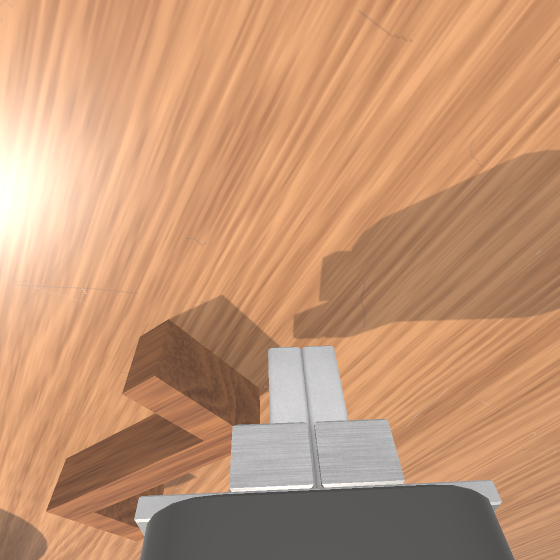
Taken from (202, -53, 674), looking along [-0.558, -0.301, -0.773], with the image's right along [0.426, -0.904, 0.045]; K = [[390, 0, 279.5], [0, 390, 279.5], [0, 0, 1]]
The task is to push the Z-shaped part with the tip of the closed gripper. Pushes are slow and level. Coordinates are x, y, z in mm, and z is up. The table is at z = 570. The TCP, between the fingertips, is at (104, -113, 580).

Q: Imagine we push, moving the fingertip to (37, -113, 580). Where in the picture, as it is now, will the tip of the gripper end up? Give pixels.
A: (237, 441)

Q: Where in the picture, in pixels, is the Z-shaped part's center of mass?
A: (149, 452)

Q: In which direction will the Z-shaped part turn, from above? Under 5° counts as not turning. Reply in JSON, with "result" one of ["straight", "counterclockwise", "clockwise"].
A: {"result": "clockwise"}

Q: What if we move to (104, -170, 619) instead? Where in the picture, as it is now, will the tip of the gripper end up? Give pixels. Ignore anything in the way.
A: (459, 485)

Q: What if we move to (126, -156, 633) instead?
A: (498, 499)

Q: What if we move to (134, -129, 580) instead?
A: (382, 313)
